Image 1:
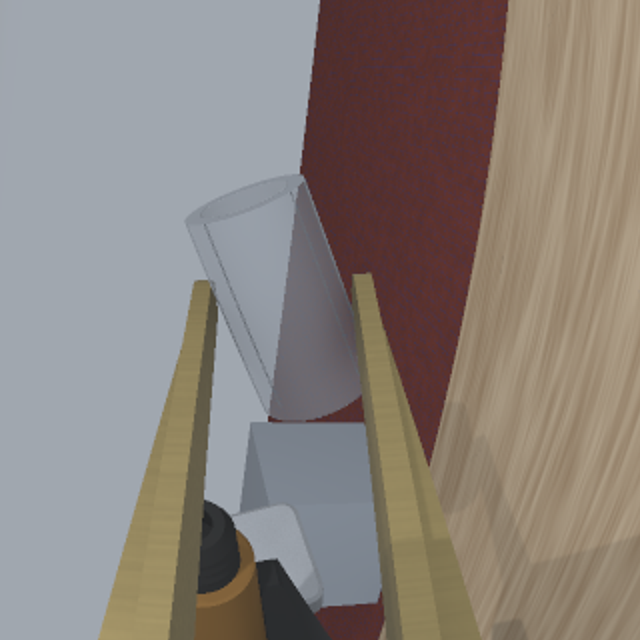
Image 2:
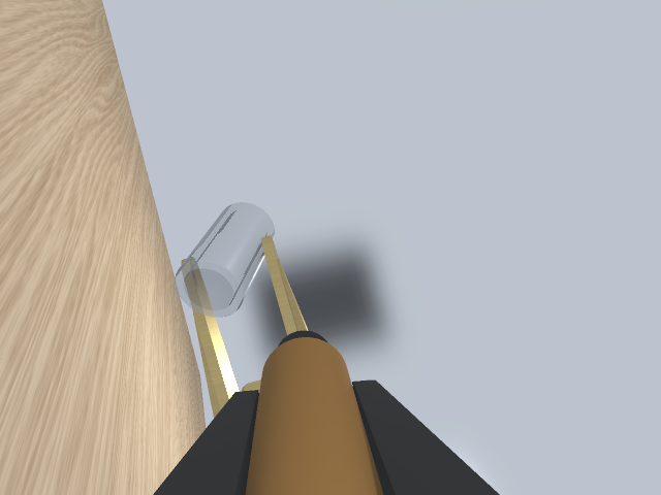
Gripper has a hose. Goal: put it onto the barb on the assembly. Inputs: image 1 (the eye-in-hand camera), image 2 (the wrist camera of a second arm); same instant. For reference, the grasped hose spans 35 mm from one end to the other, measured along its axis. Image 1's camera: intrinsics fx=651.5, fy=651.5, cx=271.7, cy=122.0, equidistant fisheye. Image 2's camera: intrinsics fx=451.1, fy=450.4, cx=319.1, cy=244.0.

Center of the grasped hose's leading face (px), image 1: (318, 387)
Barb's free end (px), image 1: (191, 524)
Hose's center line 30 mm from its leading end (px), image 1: (256, 230)
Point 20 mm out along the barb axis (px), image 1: (174, 457)
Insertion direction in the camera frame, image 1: [0.04, 0.91, 0.42]
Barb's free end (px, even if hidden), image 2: (303, 352)
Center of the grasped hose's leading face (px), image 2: (208, 290)
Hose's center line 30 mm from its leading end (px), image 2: (241, 236)
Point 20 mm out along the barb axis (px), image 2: (301, 325)
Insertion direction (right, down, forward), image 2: [0.06, 0.16, -0.98]
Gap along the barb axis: 14 mm
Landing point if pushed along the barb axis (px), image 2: (198, 304)
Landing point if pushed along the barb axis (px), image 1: (317, 435)
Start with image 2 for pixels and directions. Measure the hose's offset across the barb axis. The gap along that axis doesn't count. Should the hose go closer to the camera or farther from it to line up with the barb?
Farther
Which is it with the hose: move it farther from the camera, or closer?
Move it farther from the camera, 6 mm.
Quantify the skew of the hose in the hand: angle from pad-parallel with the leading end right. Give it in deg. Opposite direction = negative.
-17.1
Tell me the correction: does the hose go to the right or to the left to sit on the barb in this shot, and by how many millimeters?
To the right, 28 millimeters
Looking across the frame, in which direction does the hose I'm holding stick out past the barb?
To the left.
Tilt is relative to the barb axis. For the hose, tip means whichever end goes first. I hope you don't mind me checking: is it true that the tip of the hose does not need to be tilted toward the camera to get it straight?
No
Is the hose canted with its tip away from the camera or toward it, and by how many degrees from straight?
Tip away from the camera, 24.6°
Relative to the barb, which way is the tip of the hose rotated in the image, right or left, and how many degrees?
Left, 7.1 degrees
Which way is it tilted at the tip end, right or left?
left
